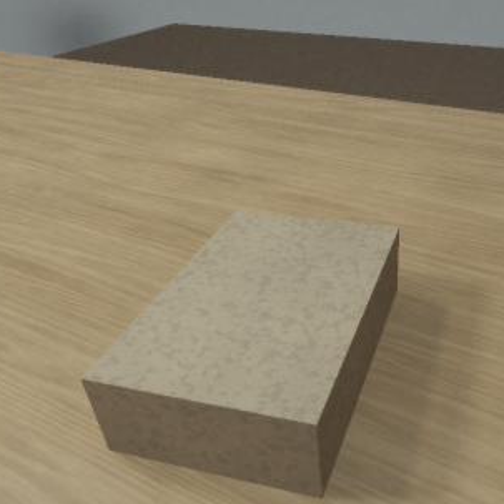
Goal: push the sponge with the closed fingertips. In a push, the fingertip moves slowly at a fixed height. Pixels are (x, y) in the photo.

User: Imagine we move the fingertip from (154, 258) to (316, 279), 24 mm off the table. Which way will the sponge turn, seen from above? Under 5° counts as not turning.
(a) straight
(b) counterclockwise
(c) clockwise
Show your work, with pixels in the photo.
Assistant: In the photo, it goes mostly right.
The center of mass is at (270, 326). Projected to the push's height, it's at (267, 305).
The push's line passes above the center of mass.
Pushing right, above the center of mass, turns it clockwise.
Answer: c
